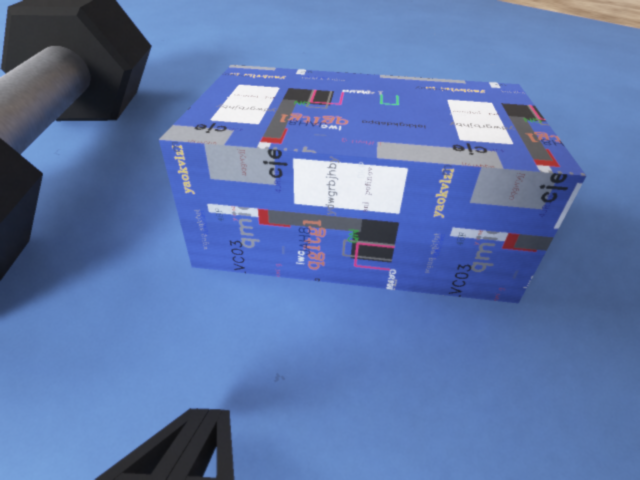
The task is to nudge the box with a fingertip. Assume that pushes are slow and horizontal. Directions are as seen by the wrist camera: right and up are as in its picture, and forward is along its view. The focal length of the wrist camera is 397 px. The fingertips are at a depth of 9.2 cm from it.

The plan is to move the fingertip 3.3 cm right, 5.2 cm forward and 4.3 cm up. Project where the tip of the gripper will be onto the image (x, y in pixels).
[339, 237]

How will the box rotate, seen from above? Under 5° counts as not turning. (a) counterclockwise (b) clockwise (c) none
c
